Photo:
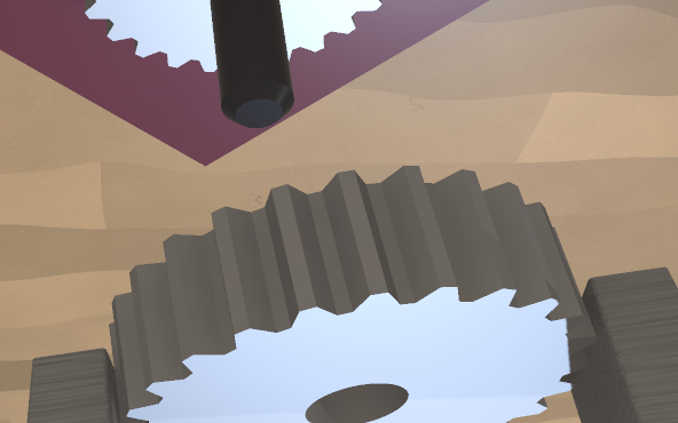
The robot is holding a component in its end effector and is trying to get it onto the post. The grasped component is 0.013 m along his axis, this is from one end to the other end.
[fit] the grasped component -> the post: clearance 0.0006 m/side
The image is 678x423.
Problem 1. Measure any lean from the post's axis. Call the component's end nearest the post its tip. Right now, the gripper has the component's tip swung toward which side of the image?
Left

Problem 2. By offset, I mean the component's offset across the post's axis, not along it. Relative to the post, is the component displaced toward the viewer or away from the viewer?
Toward the viewer

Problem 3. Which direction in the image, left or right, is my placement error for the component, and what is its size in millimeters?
Right, 5.3 mm

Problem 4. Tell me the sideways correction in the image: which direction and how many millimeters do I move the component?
Left, 5.3 mm
